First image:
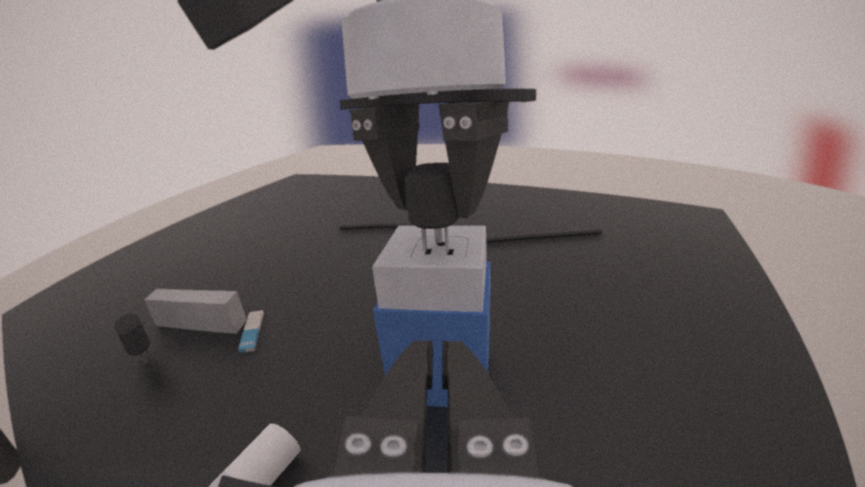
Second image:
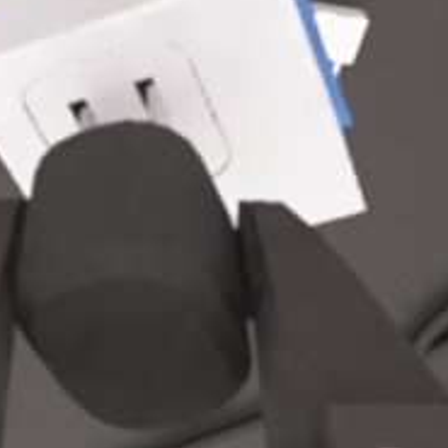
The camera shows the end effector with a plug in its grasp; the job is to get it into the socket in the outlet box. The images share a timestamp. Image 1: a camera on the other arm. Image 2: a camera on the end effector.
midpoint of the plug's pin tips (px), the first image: [437, 245]
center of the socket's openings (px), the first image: [440, 247]
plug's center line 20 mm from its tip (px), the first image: [435, 213]
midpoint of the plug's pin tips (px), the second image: [136, 130]
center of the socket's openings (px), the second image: [128, 129]
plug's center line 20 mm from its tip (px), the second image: [135, 213]
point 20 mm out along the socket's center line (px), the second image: [126, 211]
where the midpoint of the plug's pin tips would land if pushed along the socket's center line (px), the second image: [136, 125]
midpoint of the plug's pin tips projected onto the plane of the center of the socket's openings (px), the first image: [437, 248]
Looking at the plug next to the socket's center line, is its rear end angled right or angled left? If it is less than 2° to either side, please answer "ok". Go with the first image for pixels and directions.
ok
